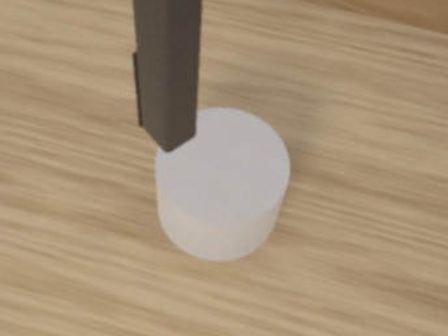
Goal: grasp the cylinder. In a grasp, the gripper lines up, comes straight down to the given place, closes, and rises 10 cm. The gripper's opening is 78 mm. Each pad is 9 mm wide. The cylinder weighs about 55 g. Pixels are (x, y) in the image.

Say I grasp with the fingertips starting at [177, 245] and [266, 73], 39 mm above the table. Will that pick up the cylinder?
No.
